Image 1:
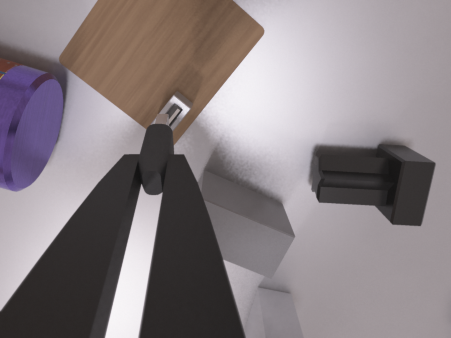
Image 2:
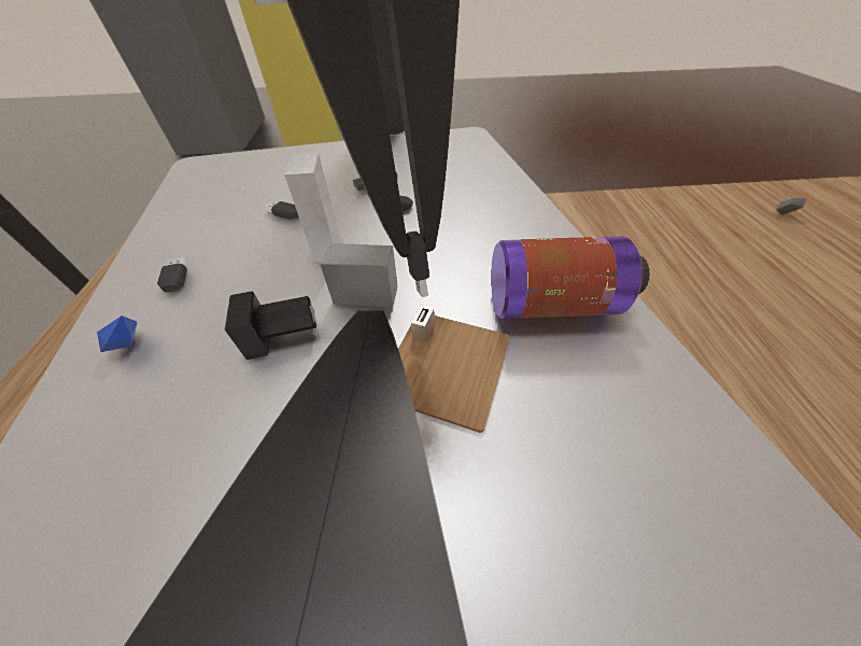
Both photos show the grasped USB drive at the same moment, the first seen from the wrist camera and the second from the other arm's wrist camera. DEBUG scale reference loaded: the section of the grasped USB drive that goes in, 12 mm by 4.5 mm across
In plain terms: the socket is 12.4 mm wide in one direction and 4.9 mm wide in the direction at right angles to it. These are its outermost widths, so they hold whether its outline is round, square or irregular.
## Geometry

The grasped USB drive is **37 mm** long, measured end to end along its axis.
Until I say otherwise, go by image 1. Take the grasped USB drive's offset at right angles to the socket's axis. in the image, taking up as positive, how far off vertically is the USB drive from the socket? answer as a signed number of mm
-0.7 mm
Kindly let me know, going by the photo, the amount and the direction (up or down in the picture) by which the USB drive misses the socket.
Down, 0.7 mm
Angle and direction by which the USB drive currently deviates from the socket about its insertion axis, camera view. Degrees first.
39.0° counterclockwise
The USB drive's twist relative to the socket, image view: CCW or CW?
CCW
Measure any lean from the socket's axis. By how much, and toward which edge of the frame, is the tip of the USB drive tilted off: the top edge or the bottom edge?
18.9° toward the top edge
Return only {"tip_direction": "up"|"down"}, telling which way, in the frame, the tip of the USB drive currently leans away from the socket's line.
{"tip_direction": "up"}
